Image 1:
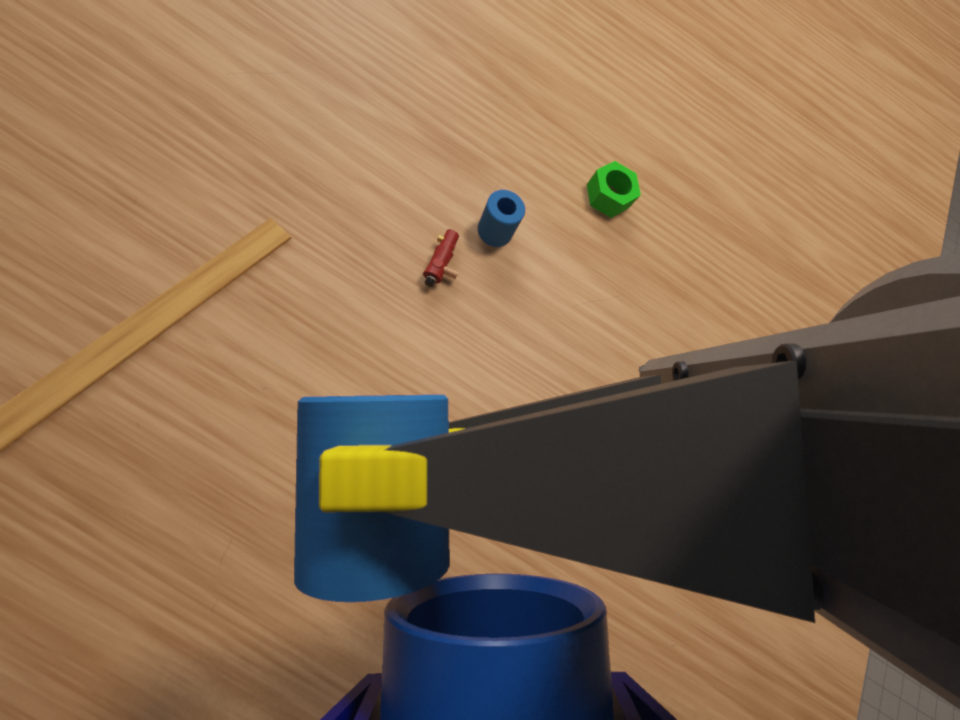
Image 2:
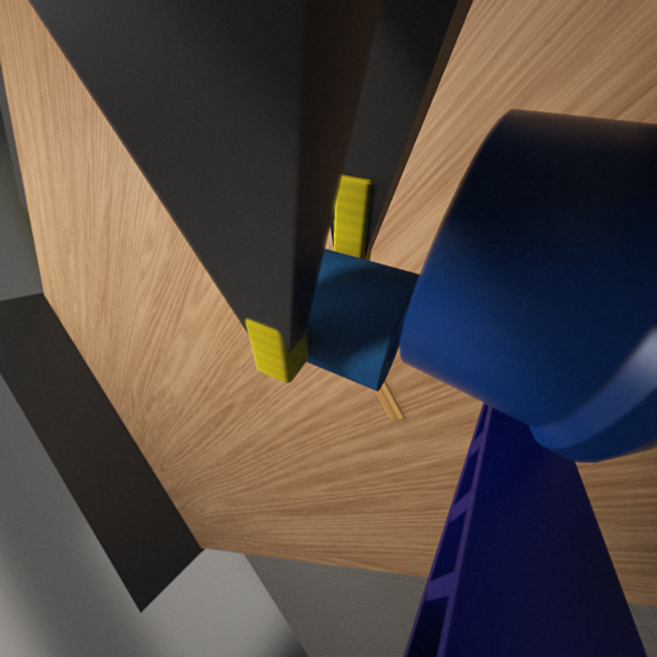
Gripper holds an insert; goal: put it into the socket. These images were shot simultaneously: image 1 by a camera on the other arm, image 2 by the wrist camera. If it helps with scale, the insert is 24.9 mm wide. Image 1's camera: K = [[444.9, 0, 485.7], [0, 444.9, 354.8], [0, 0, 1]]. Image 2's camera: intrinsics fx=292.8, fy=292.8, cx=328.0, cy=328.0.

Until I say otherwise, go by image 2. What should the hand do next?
Swing the insert's rear end 5° toward the top of the picture and 7° to the far side, pivoting on its leading end. Move the insert 15.7 mm toward the top of the picture and 12.2 mm to the near side. Then guide it straight in.
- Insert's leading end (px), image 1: [375, 567]
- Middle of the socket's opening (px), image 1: [494, 599]
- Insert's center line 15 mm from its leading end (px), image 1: [375, 475]
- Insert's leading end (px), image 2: [399, 334]
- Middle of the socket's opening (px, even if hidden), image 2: [454, 255]
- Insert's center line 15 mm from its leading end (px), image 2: [332, 311]
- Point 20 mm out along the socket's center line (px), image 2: [341, 219]
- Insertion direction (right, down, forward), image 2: [0.82, 0.41, -0.40]
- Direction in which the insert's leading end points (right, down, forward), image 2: [0.89, 0.33, -0.31]
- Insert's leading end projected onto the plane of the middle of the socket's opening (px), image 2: [422, 344]
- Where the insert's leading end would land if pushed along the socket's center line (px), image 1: [373, 600]
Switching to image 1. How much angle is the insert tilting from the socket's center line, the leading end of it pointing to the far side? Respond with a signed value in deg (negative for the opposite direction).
8
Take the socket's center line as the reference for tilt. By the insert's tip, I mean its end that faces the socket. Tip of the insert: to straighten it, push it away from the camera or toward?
Toward
